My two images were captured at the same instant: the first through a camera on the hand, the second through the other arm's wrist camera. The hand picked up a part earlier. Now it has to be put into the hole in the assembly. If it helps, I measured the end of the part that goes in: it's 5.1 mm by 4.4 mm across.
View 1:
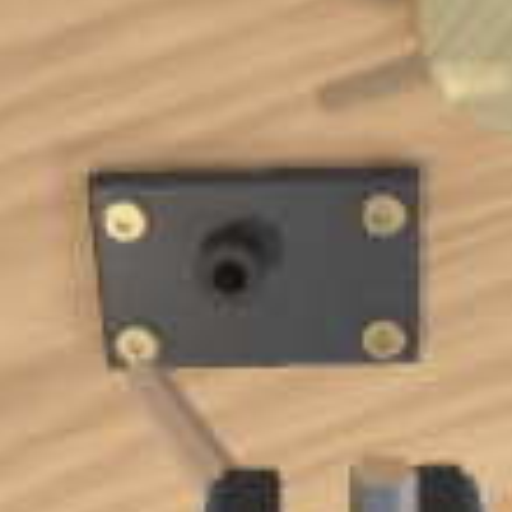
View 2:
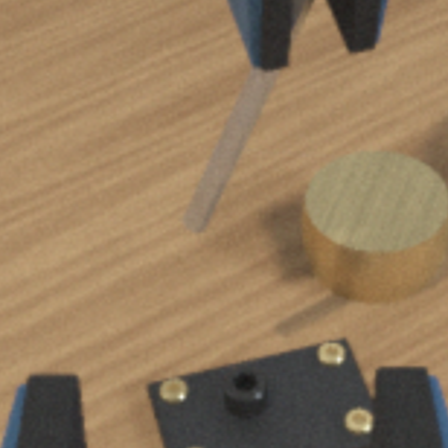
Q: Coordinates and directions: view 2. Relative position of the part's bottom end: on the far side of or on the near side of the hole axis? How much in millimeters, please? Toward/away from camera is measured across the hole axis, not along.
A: far side, 5.8 mm
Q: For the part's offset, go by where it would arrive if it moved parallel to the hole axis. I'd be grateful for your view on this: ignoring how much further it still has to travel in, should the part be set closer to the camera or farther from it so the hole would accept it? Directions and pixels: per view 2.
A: closer
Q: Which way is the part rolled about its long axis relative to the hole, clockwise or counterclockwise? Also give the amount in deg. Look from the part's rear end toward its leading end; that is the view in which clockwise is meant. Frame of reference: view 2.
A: Can't tell exactly from this view: probably between 29° clockwise and 5° counterclockwise. I'd look again from closer, or from another side.
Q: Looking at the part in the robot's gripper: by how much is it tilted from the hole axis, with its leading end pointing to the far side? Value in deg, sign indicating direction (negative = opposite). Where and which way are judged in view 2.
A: -5
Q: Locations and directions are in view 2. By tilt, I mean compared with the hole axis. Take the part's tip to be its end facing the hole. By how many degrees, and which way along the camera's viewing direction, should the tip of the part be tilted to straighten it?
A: 5° away from the camera
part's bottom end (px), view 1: (141, 374)
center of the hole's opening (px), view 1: (229, 277)
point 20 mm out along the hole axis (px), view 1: (221, 338)
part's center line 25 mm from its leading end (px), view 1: (215, 475)
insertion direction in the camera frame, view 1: [0.00, -0.52, 0.86]
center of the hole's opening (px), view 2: (245, 382)
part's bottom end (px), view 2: (192, 226)
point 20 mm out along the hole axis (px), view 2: (242, 324)
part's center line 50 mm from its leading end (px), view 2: (288, 21)
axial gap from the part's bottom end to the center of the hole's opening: 44.6 mm
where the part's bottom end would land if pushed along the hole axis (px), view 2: (204, 364)
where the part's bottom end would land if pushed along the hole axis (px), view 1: (173, 230)
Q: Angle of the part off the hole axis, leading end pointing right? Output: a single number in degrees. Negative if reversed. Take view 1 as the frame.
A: -23
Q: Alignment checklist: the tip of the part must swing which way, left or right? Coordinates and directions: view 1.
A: right
